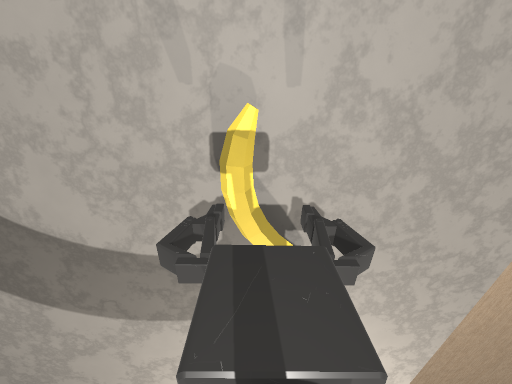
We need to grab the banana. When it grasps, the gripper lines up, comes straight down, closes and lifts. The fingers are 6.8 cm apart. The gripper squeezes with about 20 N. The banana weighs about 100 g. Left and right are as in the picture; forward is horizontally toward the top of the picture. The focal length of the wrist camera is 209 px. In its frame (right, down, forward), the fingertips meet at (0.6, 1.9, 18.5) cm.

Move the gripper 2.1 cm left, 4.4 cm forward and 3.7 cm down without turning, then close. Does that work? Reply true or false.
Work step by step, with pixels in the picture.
Open fingertips: (204, 153) and (275, 154)
Their height above the table: 0.9 cm
Way in: clear.
The fingers overlap it by 1.8 cm from their tips.
Width at the pads: 3.2 cm
Once gripped, the pads press on it head-on.
Weight: about 100 g
Center of mass: (253, 206), 5.4 cm horizontally from the middle of where it's gripped
The pads can hold that.
Answer: true

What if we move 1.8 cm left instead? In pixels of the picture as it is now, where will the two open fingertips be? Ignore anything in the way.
(203, 212) and (280, 214)

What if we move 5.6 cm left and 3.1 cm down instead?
(173, 197) and (240, 198)

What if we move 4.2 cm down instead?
(229, 192) and (293, 193)

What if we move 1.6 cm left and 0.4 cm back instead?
(206, 216) and (282, 217)

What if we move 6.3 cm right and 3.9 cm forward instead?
(299, 170) and (383, 172)

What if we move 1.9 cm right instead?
(246, 212) and (322, 213)
